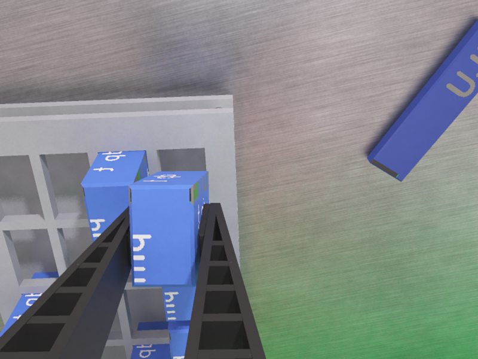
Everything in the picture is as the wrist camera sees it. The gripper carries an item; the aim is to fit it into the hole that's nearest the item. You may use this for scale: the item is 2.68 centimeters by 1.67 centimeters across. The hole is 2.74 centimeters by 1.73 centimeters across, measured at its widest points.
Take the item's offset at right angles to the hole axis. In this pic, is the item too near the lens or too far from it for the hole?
Too far
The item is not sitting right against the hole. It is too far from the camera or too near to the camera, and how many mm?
Too far from the camera, by 0.7 mm.
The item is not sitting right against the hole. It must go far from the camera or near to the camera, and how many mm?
Near to the camera, by 0.7 mm.
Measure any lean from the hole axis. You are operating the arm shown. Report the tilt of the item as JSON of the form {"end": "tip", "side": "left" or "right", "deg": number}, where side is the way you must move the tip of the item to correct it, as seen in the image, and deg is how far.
{"end": "tip", "side": "left", "deg": 7.1}
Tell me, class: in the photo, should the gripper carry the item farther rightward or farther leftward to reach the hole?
It should carry it farther leftward.
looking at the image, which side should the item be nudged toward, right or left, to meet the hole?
left
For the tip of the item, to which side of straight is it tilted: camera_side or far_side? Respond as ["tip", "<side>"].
["tip", "far_side"]
